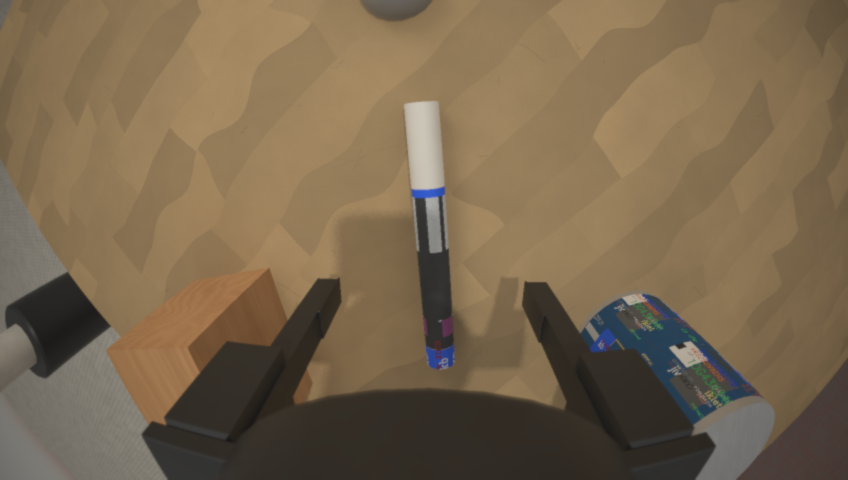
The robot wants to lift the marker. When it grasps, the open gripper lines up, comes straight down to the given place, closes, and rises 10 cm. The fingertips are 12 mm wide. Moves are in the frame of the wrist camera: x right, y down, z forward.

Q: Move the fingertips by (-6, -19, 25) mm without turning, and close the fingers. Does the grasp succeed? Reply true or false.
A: true

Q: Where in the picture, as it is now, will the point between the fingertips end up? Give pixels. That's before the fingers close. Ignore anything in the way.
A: (419, 247)

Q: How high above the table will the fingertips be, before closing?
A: 8 mm
